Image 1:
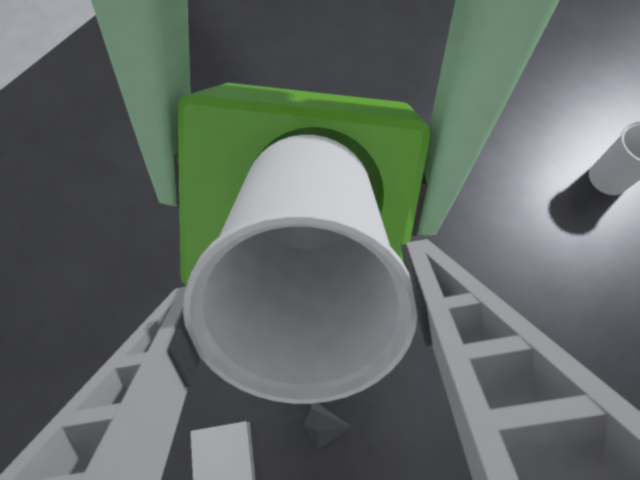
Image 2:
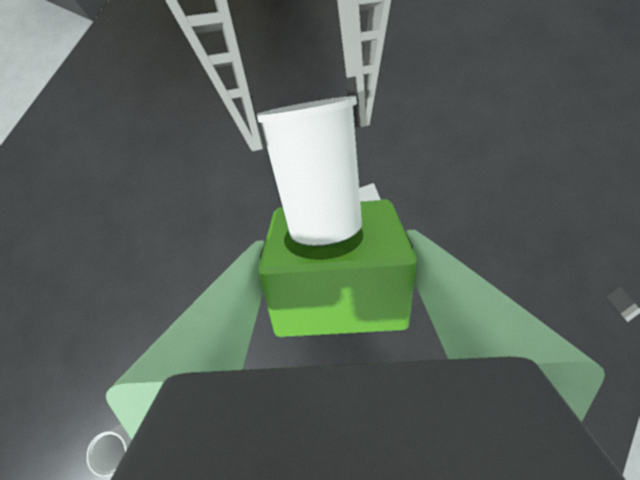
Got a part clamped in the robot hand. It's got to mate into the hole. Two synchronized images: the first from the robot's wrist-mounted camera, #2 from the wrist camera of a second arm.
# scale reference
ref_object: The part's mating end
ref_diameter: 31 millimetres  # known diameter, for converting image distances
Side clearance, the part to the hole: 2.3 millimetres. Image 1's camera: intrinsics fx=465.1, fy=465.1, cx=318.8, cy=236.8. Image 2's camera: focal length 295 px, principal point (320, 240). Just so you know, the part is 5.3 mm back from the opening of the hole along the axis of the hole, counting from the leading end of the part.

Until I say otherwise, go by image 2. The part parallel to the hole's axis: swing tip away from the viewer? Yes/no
yes

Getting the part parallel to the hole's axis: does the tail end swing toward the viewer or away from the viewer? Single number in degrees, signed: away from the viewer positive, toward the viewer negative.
-6

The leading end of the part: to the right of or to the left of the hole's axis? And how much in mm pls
right, 1 mm

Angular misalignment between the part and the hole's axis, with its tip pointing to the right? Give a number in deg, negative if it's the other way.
4

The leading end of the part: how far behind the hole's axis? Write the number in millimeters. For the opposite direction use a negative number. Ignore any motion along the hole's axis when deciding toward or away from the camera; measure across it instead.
-2

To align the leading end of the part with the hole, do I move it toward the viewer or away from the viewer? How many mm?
away, 2 mm

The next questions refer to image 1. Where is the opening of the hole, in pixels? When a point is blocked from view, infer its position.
(314, 196)

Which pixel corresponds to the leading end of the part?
(307, 196)

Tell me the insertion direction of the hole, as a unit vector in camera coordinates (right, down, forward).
[0.07, -0.38, 0.92]

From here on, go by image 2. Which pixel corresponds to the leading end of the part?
(325, 226)

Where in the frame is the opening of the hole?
(323, 235)

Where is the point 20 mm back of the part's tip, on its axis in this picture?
(318, 182)

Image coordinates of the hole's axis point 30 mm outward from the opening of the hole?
(317, 171)

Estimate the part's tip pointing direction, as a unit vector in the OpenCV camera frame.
[0.16, 0.87, 0.46]

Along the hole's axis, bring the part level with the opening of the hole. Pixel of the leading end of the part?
(326, 237)

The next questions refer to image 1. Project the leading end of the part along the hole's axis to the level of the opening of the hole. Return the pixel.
(309, 190)

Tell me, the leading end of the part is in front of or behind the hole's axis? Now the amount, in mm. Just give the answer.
in front, 1 mm

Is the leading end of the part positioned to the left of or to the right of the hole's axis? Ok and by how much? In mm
left, 2 mm

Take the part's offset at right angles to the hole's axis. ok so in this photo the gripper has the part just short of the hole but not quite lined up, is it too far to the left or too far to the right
too far to the left
